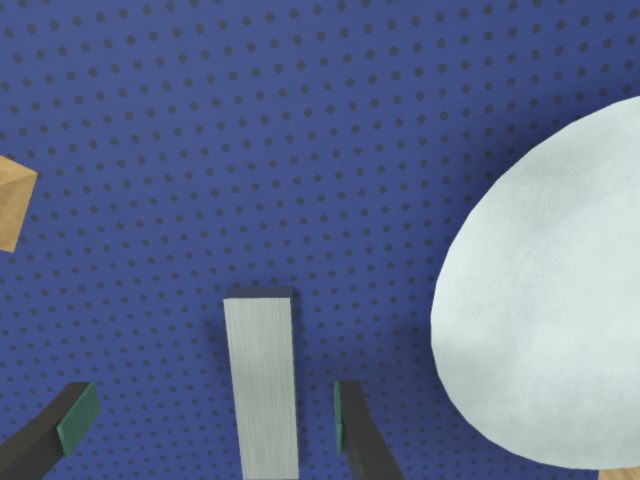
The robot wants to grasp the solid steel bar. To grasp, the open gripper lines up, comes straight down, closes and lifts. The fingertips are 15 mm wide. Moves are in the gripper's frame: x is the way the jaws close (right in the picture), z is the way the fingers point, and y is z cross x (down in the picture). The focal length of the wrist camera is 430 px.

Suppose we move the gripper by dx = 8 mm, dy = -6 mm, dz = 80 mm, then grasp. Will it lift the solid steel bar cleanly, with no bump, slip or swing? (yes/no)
no

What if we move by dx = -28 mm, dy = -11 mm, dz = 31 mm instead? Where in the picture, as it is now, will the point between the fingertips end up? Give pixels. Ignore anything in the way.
(171, 331)

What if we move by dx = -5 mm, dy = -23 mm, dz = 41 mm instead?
(221, 297)

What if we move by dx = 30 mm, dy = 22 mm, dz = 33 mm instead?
(294, 385)

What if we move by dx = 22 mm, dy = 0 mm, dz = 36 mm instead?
(276, 345)

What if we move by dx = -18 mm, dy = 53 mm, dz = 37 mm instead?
(208, 427)
